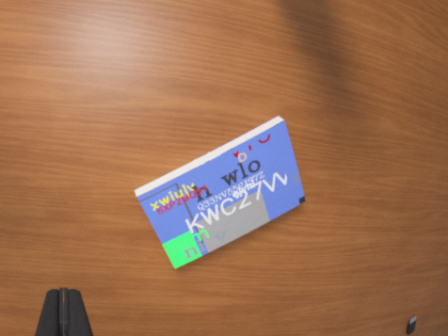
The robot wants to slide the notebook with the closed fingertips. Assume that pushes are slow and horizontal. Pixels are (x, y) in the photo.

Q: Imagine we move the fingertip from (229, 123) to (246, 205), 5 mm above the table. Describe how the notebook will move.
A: It slides, and turns clockwise by about 35° (seen from above).
